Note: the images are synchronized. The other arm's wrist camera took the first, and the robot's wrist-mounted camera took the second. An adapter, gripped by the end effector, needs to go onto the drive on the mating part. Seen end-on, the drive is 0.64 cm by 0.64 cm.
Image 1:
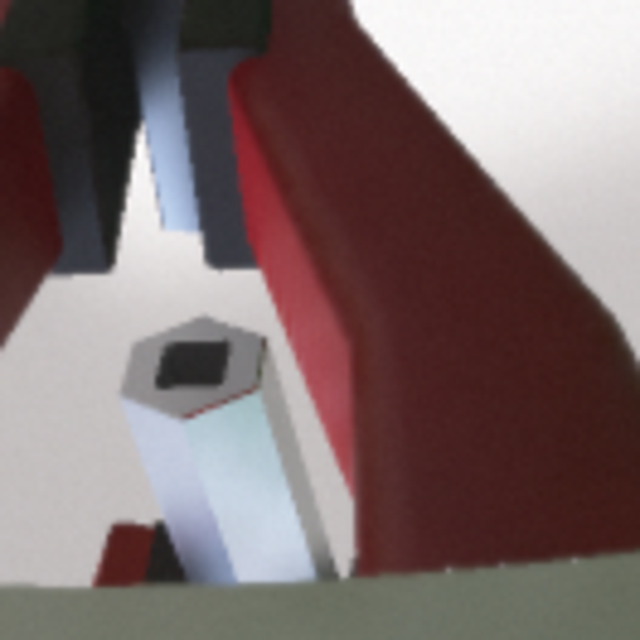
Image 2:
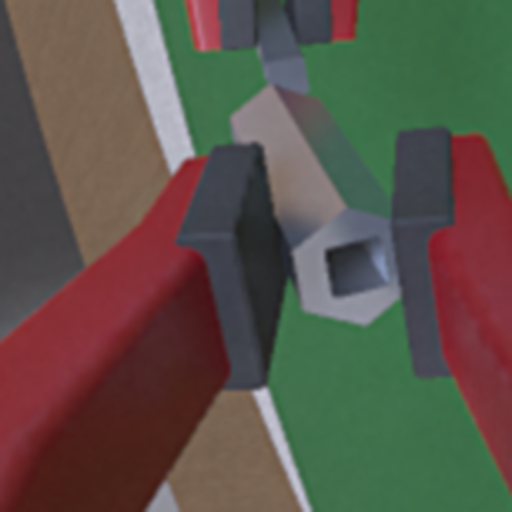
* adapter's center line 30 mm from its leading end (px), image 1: [259, 562]
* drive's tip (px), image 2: [287, 77]
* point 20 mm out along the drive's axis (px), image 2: [304, 127]
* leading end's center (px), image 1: [193, 364]
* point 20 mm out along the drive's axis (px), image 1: [232, 367]
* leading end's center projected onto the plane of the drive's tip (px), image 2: [264, 82]
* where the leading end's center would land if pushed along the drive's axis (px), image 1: [161, 208]

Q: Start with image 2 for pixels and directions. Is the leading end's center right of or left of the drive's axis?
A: left

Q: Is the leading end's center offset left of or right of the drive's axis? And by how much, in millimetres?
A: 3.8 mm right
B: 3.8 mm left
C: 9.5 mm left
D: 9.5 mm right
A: B

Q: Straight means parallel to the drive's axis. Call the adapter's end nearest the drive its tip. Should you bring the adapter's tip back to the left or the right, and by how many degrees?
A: The right, 5°

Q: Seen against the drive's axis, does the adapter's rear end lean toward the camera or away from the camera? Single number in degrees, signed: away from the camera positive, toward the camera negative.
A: -1

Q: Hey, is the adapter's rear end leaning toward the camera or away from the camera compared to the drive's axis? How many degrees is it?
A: toward, 1°
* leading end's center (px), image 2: [278, 132]
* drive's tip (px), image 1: [203, 210]

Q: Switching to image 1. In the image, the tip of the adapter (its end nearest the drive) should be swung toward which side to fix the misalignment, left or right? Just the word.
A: right

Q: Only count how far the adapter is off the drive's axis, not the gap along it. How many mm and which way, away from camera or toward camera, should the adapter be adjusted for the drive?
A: 1.2 mm toward the camera.
